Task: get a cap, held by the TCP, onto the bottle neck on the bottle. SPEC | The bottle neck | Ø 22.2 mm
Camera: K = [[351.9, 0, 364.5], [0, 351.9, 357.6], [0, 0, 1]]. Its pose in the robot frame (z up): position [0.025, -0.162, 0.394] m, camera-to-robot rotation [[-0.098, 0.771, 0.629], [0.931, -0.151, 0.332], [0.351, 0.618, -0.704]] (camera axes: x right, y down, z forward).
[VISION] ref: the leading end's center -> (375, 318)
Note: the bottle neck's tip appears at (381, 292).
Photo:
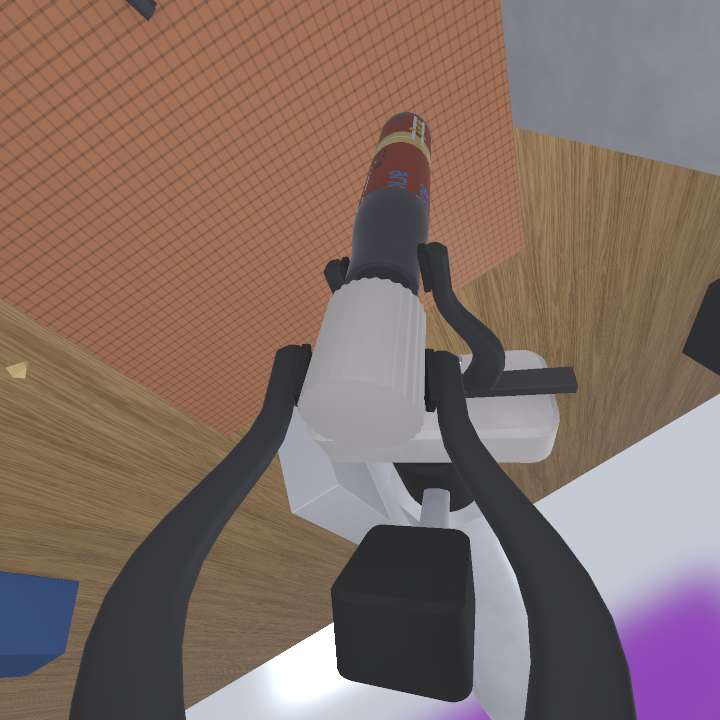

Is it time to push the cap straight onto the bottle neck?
Yes. It's lined up and straight, so slide it straight on.

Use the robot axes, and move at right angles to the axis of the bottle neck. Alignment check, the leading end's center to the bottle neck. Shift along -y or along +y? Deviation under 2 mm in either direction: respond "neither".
neither

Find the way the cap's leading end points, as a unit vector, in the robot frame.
[-0.18, 0.45, -0.87]

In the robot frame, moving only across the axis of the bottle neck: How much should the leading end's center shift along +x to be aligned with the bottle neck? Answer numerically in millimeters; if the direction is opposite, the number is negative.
0

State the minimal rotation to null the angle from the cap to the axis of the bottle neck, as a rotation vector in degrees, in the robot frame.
[0, 0, 0]

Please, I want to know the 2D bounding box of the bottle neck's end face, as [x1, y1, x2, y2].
[345, 261, 417, 319]

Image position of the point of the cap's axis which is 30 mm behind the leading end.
(360, 412)

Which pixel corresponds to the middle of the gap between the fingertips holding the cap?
(367, 353)

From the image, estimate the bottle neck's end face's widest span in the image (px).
73 px

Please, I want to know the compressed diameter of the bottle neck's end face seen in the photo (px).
58 px

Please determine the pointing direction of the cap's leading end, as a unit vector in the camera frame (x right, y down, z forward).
[0.13, -0.75, 0.65]

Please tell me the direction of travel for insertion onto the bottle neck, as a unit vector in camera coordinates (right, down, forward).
[0.13, -0.75, 0.65]

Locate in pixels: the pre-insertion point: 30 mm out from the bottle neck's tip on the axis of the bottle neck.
(368, 372)

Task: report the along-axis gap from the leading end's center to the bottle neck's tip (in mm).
11 mm

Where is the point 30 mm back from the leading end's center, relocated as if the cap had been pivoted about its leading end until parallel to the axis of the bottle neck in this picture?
(360, 412)

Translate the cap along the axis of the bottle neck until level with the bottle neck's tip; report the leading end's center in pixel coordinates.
(379, 292)
